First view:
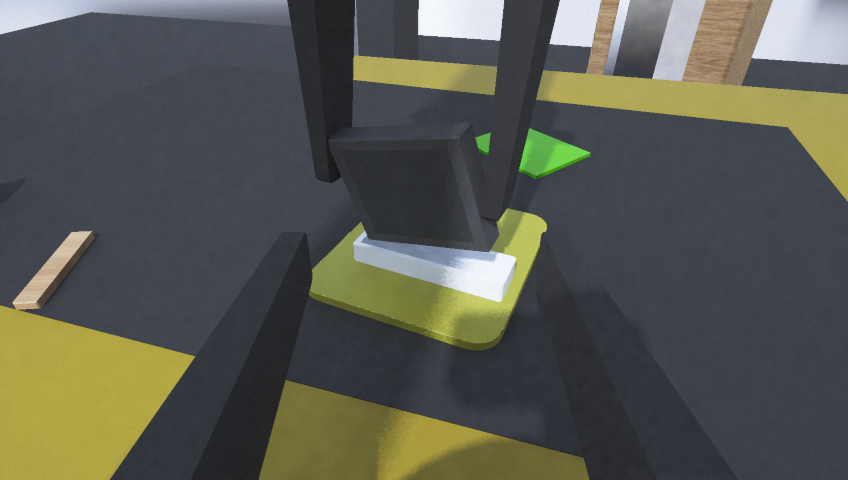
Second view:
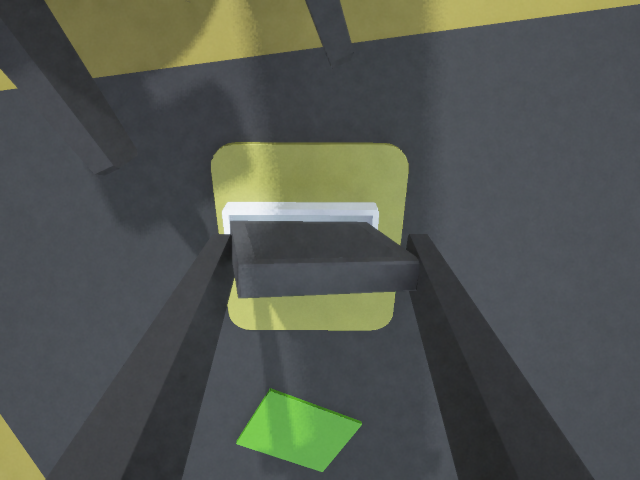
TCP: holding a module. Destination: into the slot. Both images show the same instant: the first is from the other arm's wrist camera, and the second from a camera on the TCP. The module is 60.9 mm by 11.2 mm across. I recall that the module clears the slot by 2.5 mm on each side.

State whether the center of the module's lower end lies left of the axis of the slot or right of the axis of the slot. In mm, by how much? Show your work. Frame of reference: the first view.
Leading end at (430, 238), slot at (433, 250)
Gap along the axis ≈ 8.2 mm
Pushed straight in, it lands at (430, 253)
Its miss has a component of 2.9 px left
Scale that way ≈ 2.23 px/mm
Offset = 2.9 / 2.23 = 1.3 mm
Final answer: Left, 1.3 mm

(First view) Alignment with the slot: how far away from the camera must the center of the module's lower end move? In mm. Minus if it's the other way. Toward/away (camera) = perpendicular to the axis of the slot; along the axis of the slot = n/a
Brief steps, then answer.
The first view: leading end at (430, 238), slot at (433, 250)
The second view: leading end at (300, 232), slot at (300, 231)
Let g be the gap along the axis, d the offset away from the first view's camera, and s the offset to the right in the first view
s ≈ -1.3 mm
In the first view it looks 5.1 mm out along the axis: 0.81 g + 0.58 d = 5.1
In the second view it looks 0.8 mm out along the axis: 0.43 g + 0.8 d + 0.42 s = 0.8
Solving: g = 8.3 mm, d = -2.8 mm
Final answer: 2.8

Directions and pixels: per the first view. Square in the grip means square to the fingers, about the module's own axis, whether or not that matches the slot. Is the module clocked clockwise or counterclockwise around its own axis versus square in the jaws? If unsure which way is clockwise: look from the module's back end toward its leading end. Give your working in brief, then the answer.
Across its leading end, its midline runs from (377, 233) to (492, 244)
Square in the fingers, that would run from (374, 236) to (494, 241)
So it's rolled about 5° clockwise
Final answer: Clockwise

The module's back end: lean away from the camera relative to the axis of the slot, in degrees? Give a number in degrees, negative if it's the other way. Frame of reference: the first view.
-2

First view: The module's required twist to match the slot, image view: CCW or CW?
CCW

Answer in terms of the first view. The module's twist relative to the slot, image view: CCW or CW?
CW
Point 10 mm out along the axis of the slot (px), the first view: (434, 231)
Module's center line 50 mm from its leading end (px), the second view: (333, 277)
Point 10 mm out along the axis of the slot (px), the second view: (299, 240)
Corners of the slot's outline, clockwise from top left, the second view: (228, 214), (372, 215), (370, 246), (231, 246)
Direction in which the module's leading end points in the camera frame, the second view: [-0.26, -0.30, 0.92]
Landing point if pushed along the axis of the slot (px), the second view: (301, 225)

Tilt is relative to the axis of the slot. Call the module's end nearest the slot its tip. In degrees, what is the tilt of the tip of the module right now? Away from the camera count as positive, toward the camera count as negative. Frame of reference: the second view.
+10°

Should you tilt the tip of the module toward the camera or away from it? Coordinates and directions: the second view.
toward

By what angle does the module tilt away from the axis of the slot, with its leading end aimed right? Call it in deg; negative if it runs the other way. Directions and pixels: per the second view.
-14

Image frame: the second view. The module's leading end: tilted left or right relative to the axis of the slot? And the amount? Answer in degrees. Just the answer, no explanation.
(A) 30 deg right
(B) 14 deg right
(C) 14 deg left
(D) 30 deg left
C
